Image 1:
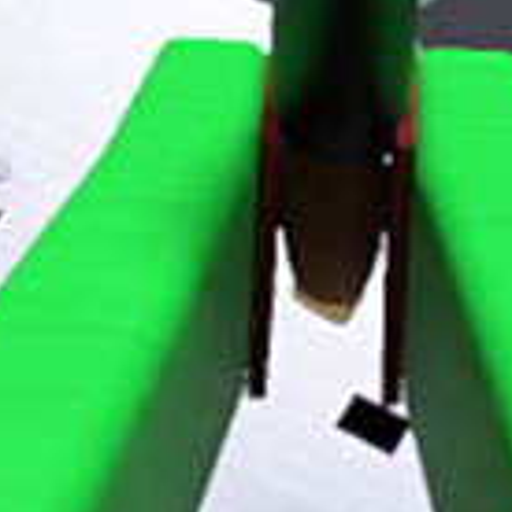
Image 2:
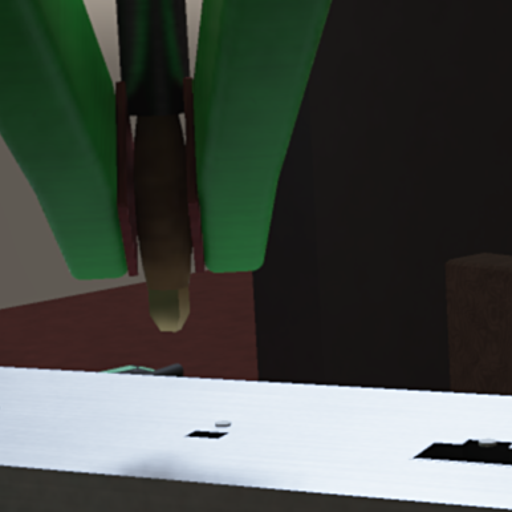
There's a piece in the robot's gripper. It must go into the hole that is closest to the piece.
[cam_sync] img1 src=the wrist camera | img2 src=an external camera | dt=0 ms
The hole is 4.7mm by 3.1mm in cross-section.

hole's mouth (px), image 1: (373, 424)
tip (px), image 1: (327, 311)
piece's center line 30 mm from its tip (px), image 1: (340, 75)
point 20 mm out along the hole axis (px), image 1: (385, 291)
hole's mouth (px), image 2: (206, 434)
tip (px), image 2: (170, 330)
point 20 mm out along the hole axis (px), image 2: (196, 268)
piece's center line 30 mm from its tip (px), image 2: (155, 78)
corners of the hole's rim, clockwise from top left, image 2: (183, 436), (195, 430), (230, 432), (218, 439)
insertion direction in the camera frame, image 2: [0.06, 0.99, 0.12]
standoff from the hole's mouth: 12.4 mm
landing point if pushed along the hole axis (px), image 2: (177, 431)
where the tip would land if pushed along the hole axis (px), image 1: (323, 392)
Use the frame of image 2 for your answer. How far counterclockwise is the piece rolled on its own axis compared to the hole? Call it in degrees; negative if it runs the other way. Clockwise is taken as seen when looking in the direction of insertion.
-1
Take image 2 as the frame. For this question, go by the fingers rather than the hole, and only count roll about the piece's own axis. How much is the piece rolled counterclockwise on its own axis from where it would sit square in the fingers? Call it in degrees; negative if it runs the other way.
-27
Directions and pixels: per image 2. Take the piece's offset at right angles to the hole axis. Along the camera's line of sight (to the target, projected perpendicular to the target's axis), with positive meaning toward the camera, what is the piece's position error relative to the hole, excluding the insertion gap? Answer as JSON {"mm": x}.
{"mm": -2.3}
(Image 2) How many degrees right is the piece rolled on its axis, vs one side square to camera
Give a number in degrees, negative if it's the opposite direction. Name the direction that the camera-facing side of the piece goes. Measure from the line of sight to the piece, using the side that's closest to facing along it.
-30
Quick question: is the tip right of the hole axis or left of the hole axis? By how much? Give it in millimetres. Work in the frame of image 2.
left, 3.5 mm
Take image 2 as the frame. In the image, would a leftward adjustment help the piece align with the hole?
No
